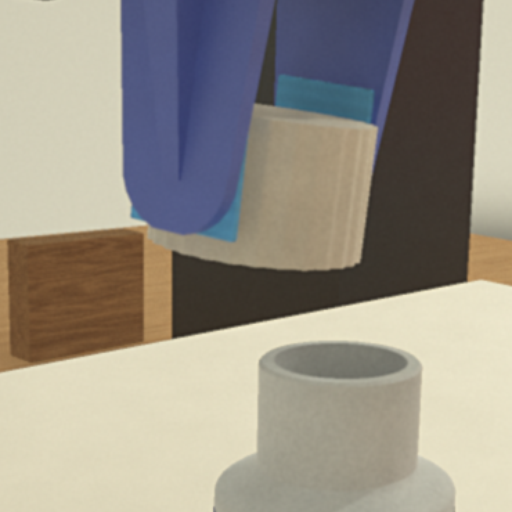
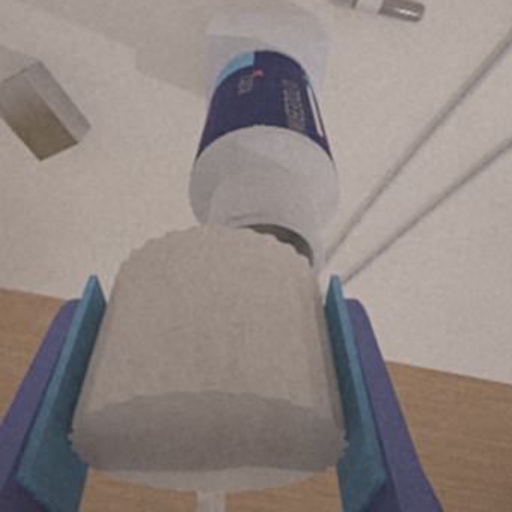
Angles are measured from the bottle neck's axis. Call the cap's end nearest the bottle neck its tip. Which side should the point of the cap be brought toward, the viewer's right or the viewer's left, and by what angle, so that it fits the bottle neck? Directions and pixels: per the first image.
The viewer's right, 5°
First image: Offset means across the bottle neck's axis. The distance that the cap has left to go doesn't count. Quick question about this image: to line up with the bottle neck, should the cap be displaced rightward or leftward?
It should be displaced rightward.
